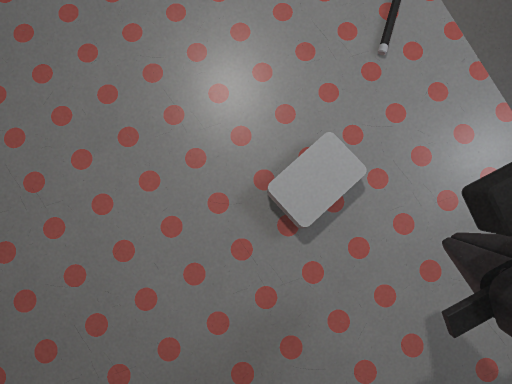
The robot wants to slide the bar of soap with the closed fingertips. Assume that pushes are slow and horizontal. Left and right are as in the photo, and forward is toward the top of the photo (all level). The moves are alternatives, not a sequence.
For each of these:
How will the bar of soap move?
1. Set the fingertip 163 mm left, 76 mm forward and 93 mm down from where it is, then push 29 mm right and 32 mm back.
It slides, and turns counterclockwise by about 25° (seen from above).
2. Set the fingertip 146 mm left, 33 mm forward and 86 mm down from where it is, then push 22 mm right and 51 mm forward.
It slides, and turns clockwise by about 35° (seen from above).
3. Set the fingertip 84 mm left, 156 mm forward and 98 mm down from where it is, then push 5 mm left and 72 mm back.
It slides, and turns clockwise by about 15° (seen from above).
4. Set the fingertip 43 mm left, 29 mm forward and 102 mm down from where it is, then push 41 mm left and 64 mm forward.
It slides, and turns counterclockwise by about 40° (seen from above).
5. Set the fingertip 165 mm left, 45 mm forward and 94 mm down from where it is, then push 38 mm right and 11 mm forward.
It slides along with almost no turn.
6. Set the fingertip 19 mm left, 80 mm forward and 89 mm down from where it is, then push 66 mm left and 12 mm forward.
It slides, and turns counterclockwise by about 25° (seen from above).
